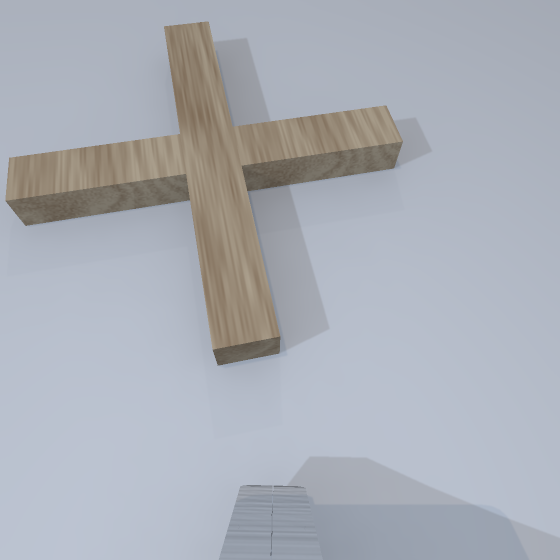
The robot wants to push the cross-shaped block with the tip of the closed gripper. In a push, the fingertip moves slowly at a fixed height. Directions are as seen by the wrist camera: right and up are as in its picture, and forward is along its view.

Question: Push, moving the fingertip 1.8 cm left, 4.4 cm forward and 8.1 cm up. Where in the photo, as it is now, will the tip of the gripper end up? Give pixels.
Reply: (218, 188)

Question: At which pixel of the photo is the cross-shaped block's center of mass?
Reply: (212, 163)

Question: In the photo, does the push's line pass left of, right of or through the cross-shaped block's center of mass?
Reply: Through it

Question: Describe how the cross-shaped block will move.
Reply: It slides along with almost no turn.
